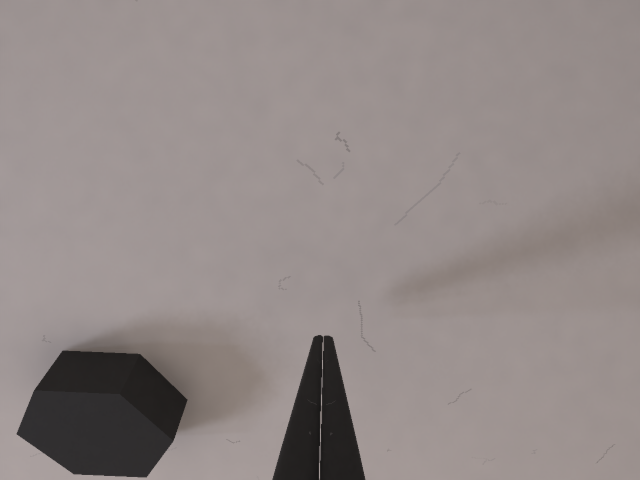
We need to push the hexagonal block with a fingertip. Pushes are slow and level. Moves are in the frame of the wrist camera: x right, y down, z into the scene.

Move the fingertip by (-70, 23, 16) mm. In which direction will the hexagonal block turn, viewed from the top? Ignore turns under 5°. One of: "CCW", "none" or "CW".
CCW

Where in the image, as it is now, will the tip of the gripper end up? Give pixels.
(97, 403)

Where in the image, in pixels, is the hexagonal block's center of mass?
(105, 416)

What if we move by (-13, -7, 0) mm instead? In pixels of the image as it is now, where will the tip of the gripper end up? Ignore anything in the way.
(273, 315)
